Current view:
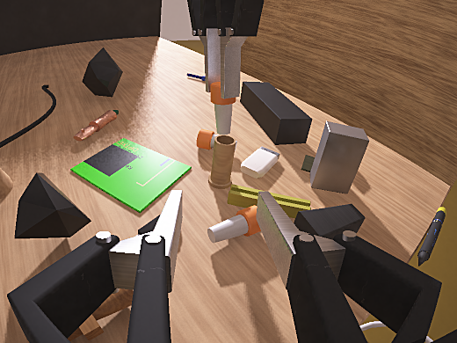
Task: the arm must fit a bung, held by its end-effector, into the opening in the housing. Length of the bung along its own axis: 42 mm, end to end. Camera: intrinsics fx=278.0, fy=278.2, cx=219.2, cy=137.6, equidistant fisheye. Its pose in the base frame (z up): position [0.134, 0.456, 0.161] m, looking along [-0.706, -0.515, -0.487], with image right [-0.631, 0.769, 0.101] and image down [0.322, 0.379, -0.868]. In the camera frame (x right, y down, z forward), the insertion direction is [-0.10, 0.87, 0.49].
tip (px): (223, 132)
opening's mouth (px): (225, 139)
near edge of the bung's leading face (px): (223, 134)
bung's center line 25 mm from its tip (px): (223, 103)
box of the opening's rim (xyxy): [216, 135, 234, 144]
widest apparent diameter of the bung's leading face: 13 px
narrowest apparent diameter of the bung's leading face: 5 px
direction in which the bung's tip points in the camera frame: [0.01, 0.93, 0.37]
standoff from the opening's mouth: 6.2 mm
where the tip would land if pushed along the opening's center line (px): (222, 138)
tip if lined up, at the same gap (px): (226, 133)
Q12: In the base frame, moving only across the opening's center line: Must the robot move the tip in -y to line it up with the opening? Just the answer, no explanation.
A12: no
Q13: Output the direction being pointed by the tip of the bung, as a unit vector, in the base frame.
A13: [0.03, 0.17, -0.98]
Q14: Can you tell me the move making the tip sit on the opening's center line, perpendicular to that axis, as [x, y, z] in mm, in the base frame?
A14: [-0.1, 2.7, 0.0]
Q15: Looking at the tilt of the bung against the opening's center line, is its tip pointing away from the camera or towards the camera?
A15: towards
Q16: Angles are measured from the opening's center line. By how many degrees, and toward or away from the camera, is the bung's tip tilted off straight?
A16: 7 degrees, toward the camera.
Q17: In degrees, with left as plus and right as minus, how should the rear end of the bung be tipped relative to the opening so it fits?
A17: -7°
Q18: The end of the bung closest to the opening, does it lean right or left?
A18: It leans right.
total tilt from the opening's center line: 10°
